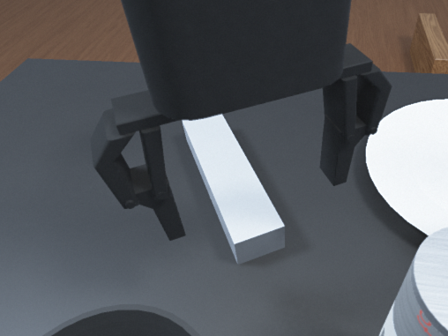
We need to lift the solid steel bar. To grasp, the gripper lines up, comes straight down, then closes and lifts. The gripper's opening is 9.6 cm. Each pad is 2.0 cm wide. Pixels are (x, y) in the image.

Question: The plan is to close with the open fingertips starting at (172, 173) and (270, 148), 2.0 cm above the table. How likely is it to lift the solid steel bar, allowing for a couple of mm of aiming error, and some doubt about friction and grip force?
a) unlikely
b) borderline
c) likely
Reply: b
